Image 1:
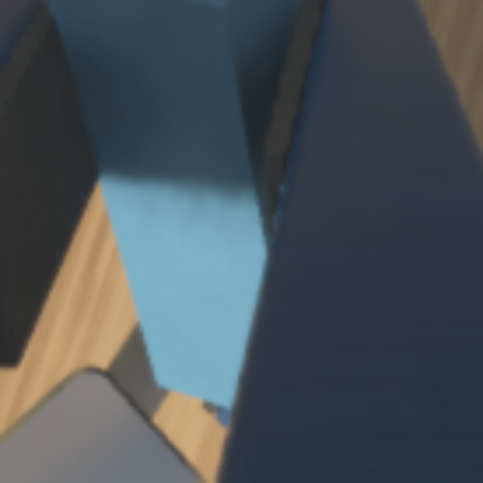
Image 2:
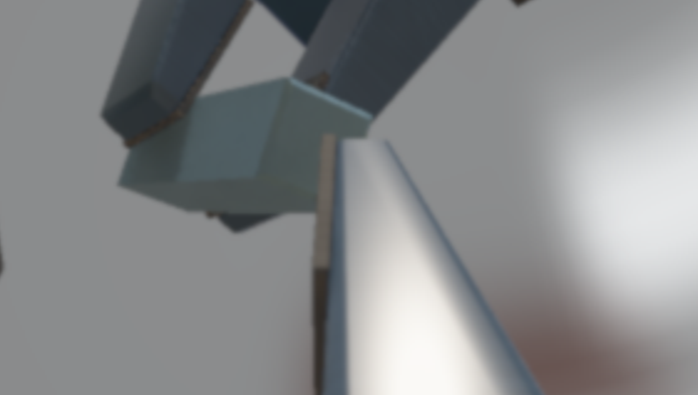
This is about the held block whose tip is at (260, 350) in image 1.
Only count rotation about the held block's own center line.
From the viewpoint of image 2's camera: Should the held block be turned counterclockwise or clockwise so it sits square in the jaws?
clockwise
